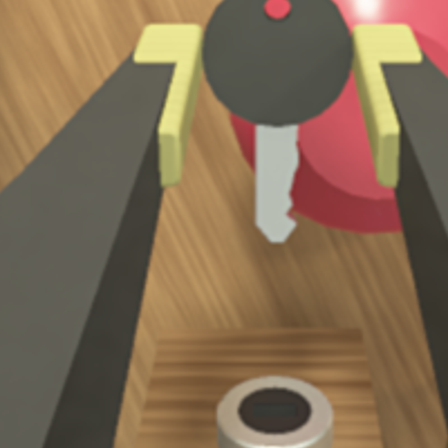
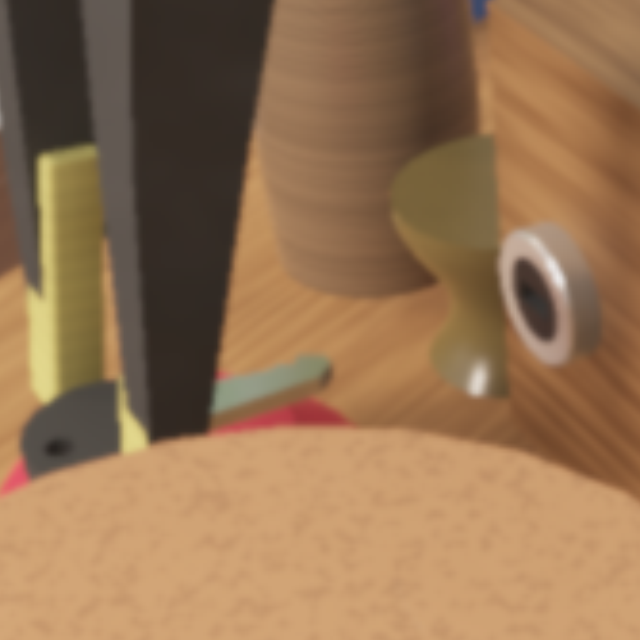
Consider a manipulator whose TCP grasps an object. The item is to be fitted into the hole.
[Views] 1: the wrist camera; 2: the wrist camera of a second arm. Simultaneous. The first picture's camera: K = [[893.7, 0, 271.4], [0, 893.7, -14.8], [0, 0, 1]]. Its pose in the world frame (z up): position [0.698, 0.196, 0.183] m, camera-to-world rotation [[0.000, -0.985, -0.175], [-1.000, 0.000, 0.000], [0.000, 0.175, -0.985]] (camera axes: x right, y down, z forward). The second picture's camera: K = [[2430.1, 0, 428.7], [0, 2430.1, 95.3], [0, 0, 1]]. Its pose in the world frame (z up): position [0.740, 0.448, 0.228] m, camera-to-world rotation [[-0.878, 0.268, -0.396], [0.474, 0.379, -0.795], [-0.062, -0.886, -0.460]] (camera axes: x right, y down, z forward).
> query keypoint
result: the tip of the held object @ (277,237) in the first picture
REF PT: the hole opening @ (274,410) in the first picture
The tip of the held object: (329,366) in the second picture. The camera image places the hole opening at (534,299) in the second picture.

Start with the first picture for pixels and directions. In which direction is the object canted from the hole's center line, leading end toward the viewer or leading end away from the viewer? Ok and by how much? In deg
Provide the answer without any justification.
0°
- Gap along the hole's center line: 31.8 mm
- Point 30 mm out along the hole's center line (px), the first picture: (274,245)
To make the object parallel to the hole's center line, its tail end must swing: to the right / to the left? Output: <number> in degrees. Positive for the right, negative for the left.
0
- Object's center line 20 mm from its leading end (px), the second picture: (193,413)
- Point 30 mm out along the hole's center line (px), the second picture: (342,366)
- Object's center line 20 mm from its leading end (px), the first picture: (277,120)
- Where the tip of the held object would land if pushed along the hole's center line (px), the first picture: (276,412)
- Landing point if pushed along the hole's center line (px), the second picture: (532,295)
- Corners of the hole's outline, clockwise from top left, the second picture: (520,278), (547,301), (548,322), (521,298)
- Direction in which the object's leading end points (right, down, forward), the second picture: [0.88, -0.27, 0.40]
